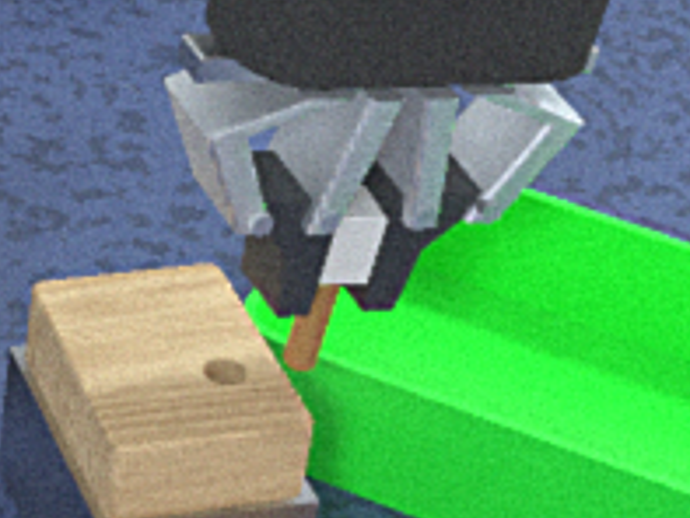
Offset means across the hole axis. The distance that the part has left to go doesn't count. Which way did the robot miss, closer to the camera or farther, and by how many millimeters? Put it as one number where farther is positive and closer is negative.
+2.7 mm
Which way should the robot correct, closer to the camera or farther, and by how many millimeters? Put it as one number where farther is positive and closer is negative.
-2.7 mm
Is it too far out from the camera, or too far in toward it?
Too far out from the camera, 2.7 mm.
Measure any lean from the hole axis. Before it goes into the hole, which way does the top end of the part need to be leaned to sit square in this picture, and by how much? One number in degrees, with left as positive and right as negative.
7°
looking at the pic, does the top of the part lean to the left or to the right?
right
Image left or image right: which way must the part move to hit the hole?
Image left
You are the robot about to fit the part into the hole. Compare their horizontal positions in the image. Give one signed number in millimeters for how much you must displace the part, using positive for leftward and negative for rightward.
+14.3 mm
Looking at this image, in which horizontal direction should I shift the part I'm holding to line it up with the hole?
To the left.
